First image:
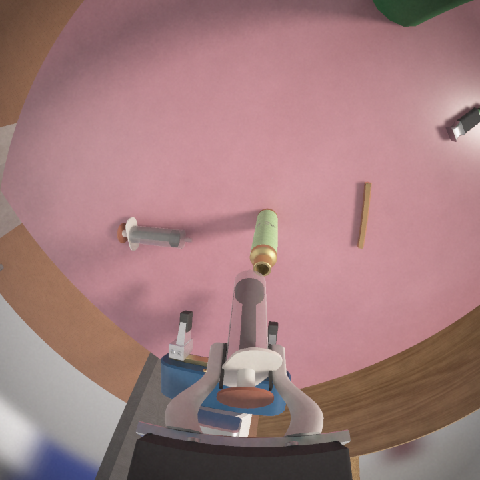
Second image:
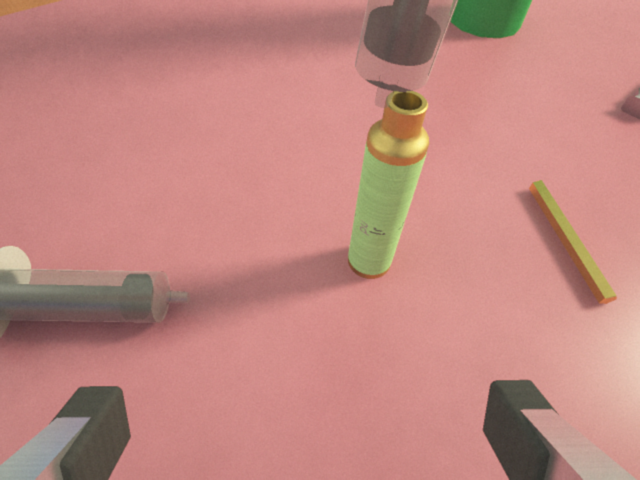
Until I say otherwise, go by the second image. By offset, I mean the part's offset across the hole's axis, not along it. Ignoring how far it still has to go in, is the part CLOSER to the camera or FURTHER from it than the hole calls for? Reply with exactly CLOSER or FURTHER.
CLOSER
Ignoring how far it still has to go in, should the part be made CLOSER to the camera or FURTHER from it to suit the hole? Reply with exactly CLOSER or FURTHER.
FURTHER
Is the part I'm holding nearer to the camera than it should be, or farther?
It's nearer than it should be.
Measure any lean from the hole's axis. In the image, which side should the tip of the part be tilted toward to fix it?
Right
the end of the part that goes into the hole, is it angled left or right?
left
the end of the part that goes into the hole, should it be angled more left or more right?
right
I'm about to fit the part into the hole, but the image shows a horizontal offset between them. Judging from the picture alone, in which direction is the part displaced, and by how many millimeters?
Left, 7.5 mm.
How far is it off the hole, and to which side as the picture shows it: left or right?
7.5 mm to the left
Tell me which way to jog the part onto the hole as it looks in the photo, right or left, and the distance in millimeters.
Right, 7.5 millimeters
